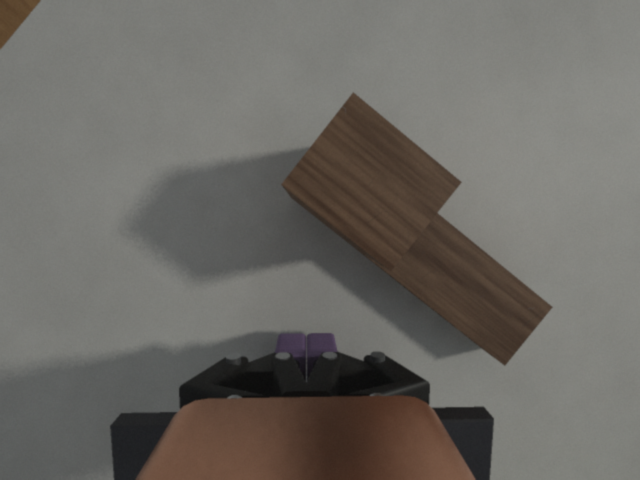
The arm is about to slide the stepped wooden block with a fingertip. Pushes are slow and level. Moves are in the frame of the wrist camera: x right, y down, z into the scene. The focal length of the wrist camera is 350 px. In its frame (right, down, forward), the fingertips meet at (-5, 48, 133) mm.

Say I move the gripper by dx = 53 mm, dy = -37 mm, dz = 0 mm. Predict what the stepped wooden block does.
It slides, and turns counterclockwise by about 35° (seen from above).

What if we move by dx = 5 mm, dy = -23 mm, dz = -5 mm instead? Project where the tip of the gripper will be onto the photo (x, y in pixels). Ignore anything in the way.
(318, 309)

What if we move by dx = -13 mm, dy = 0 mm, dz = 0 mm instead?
(271, 366)
